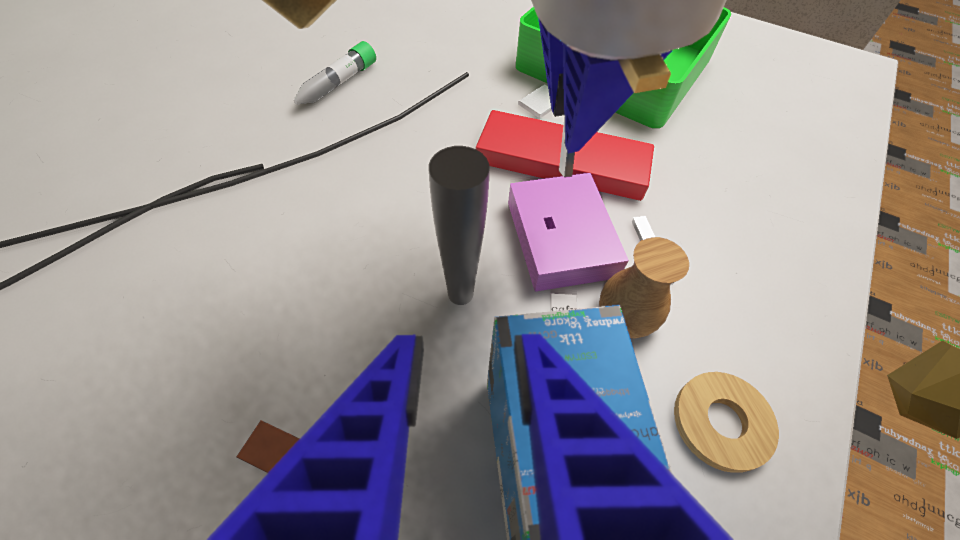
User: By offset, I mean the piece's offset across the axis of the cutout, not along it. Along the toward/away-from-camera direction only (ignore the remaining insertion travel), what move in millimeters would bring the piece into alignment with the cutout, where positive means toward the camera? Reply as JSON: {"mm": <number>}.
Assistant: {"mm": -2.1}
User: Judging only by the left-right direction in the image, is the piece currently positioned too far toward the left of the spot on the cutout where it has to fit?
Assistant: No
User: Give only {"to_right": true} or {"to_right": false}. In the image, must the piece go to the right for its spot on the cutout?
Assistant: {"to_right": false}
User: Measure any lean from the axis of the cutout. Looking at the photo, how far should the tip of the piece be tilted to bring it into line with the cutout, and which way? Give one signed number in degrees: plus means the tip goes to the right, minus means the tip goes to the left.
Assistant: -7°
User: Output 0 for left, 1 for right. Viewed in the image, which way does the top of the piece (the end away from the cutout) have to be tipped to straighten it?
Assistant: 1
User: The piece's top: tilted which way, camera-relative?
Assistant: Away from the camera.
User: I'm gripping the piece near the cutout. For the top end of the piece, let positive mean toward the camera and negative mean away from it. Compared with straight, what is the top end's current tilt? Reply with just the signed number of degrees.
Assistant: -16
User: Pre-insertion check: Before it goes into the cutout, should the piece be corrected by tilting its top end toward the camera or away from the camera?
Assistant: Its top end should be tilted 16° toward the camera.
